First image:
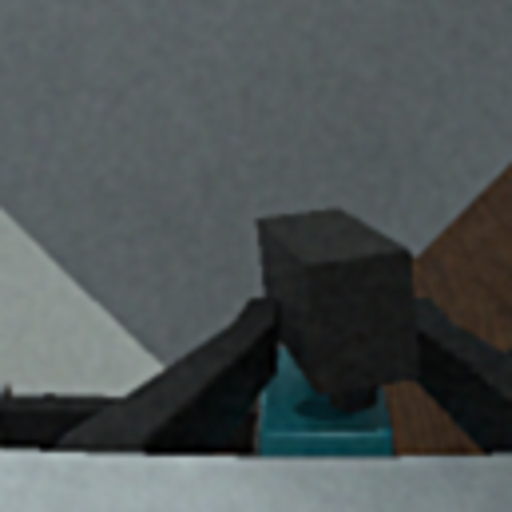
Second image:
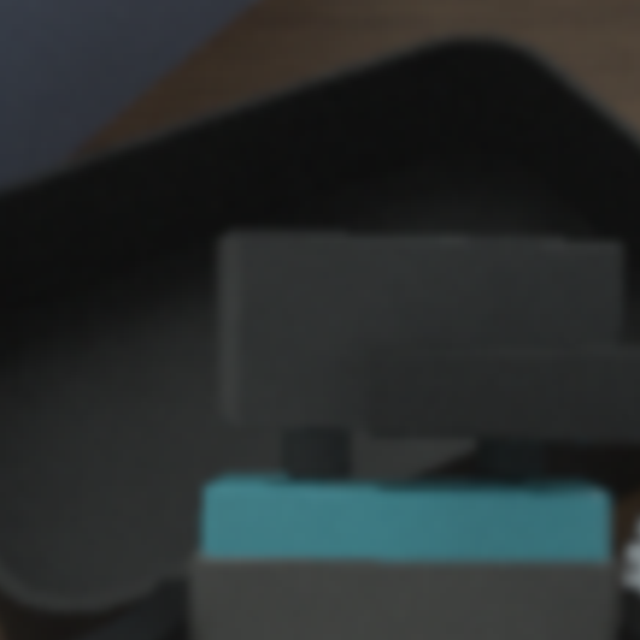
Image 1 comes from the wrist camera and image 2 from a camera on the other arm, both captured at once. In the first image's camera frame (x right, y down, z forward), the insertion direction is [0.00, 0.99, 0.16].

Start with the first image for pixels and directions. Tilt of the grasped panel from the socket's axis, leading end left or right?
right

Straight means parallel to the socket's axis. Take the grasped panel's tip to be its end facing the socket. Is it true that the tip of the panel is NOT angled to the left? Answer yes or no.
yes

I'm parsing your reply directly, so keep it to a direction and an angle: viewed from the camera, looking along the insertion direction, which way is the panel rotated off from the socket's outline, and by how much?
counterclockwise 12°

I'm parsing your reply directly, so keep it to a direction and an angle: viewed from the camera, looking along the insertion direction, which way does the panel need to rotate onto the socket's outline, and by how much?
clockwise 12°

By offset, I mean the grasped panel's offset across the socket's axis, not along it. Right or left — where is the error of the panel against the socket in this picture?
Right

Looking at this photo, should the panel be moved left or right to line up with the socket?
It should be moved left.

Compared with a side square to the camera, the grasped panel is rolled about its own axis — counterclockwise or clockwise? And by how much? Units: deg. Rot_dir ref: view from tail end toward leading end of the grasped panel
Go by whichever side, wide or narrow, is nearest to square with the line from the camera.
counterclockwise, 12°

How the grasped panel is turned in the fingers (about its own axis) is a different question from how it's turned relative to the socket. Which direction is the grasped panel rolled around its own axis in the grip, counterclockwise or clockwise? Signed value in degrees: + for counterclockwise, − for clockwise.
12

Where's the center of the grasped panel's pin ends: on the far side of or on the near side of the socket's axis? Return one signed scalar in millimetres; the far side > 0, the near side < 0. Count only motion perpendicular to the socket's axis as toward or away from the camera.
-1.2

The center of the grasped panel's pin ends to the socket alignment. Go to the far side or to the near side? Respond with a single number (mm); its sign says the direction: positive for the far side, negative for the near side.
1.2

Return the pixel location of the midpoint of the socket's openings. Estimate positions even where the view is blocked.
(324,385)

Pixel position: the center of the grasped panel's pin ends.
(337,382)

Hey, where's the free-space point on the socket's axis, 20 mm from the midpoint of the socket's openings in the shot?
(324,273)

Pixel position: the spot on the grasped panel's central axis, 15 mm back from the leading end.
(330,299)

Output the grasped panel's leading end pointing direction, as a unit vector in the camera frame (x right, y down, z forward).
[0.09, 0.98, 0.16]

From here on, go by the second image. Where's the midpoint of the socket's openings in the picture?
(404,485)

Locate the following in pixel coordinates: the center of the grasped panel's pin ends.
(414,475)

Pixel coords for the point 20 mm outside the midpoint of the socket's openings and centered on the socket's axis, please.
(406,305)

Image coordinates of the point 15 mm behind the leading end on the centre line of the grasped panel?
(417,342)

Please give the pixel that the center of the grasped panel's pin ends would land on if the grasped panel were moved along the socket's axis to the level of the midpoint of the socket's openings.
(414,484)

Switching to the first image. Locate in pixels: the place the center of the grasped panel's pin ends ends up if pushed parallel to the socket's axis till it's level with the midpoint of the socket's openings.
(337,388)
